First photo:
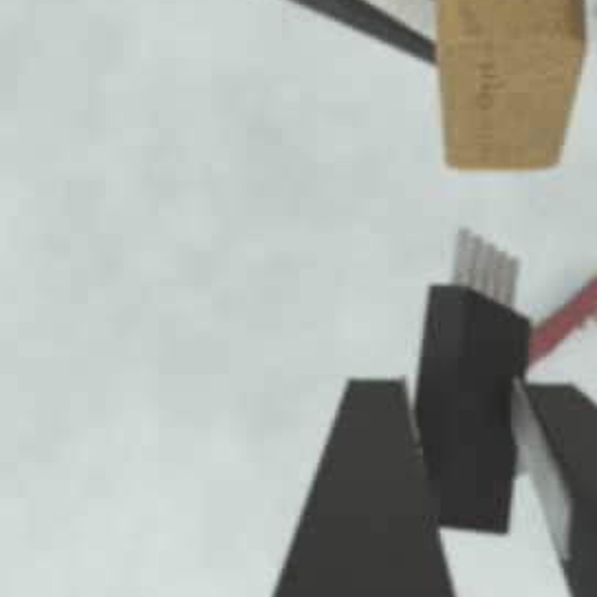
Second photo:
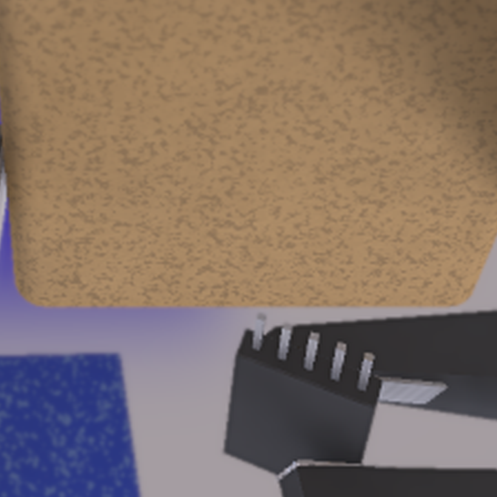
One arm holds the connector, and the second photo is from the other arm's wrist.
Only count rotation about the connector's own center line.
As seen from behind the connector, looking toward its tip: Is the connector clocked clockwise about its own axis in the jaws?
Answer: No

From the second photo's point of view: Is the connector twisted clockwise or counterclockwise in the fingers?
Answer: Clockwise

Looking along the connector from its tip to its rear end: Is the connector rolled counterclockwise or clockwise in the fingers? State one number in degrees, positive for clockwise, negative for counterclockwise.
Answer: 32

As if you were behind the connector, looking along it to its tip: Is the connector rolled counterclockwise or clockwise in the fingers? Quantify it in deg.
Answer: Counterclockwise, 32°
